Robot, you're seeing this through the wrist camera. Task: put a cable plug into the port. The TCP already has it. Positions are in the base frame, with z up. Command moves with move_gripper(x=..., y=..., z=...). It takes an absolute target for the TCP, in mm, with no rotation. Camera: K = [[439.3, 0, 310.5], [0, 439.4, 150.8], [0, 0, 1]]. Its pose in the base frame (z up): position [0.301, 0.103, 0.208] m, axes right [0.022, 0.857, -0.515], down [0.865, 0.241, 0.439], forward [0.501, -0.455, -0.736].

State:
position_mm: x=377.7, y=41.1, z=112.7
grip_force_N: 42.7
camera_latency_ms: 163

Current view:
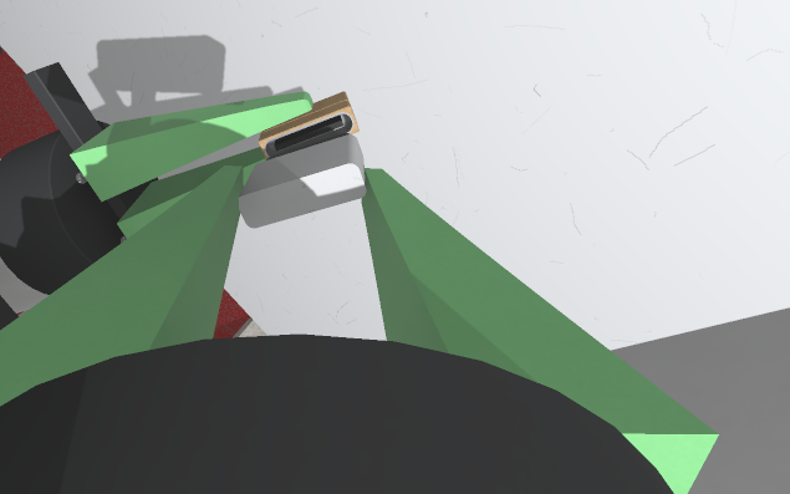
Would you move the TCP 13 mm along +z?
move_gripper(x=377.7, y=41.1, z=125.7)
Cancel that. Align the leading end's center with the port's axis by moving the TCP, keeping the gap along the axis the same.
move_gripper(x=375.2, y=40.6, z=112.6)
